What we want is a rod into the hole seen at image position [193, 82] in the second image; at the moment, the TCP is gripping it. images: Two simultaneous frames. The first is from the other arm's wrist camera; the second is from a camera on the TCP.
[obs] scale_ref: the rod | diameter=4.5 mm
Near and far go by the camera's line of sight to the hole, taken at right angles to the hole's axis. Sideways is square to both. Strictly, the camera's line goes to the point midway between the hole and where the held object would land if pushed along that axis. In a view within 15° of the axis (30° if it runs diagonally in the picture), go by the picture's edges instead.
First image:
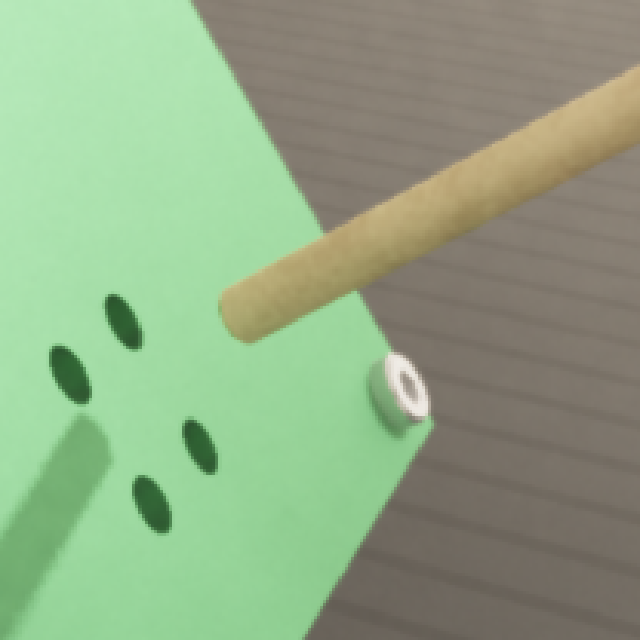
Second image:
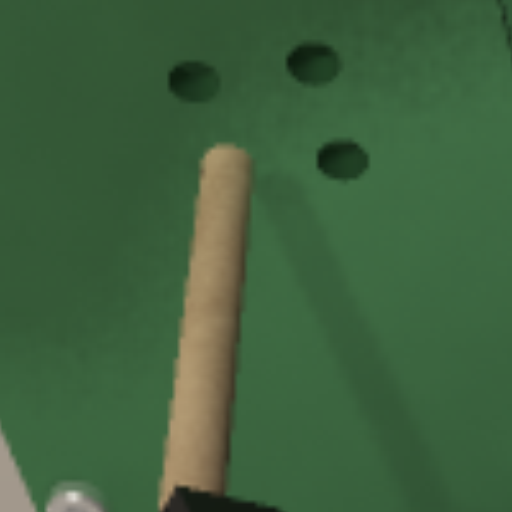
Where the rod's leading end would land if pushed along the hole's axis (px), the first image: [135, 371]
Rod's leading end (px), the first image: [231, 320]
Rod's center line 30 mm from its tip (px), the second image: [201, 421]
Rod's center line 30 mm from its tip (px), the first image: [591, 130]
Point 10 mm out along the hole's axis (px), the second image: [184, 149]
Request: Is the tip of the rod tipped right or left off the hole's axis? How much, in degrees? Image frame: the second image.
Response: 0°
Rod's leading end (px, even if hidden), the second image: [228, 161]
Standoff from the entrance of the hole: 9.1 mm
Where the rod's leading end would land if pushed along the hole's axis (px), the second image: [235, 99]
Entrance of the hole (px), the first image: [123, 322]
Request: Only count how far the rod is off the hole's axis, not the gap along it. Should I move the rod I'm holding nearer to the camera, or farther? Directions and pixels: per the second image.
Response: I should move it nearer.
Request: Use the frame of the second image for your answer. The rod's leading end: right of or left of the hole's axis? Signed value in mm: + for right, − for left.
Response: +4.0
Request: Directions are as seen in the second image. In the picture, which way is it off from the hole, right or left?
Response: right
